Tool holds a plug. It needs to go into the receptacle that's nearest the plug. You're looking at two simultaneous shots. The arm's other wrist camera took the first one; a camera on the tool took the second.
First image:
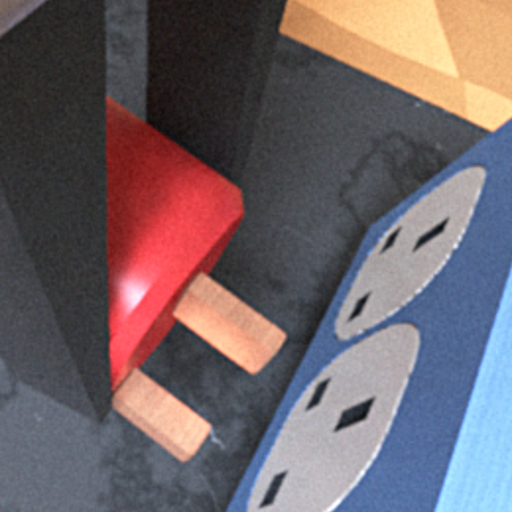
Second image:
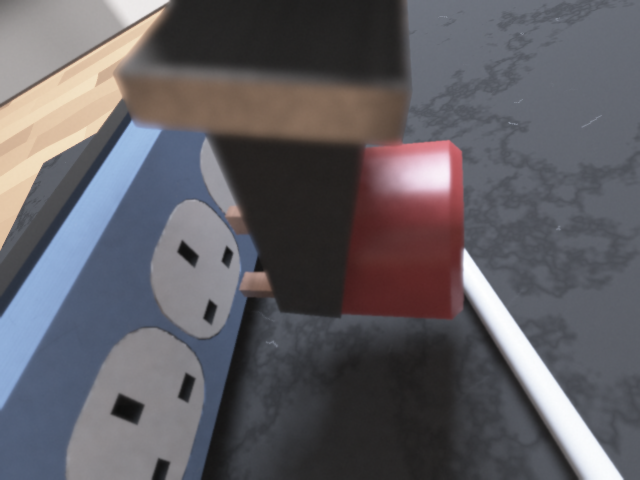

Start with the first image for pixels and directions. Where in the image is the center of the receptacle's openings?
(327,426)

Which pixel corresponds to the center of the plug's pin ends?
(252,375)

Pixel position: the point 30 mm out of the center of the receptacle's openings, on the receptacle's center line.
(188,320)

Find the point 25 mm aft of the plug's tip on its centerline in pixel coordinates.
(129,283)

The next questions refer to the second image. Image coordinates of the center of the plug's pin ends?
(242,236)

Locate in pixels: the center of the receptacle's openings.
(202,267)

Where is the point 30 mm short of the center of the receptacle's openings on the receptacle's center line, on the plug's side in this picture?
(284,253)

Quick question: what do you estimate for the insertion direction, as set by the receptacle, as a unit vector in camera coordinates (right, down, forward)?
[-0.91, 0.16, 0.37]

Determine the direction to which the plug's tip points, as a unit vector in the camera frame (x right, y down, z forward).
[-0.95, 0.01, 0.32]

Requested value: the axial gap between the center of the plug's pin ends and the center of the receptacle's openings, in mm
17.2 mm

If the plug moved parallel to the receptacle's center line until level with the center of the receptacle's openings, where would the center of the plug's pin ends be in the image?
(196,245)

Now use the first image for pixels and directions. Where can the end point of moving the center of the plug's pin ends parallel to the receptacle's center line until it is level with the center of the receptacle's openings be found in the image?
(337,440)

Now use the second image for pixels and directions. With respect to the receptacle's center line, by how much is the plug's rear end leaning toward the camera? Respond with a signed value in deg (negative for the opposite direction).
-3.0

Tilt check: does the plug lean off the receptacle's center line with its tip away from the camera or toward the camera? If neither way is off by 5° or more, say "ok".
ok

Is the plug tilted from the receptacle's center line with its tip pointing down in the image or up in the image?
up

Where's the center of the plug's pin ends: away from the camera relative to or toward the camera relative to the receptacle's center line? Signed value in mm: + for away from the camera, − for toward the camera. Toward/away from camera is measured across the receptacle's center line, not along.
-1.0

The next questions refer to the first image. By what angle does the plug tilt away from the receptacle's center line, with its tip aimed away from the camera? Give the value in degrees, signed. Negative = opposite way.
-9.4

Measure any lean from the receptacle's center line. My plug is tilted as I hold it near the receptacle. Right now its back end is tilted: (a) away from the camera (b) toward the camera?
a
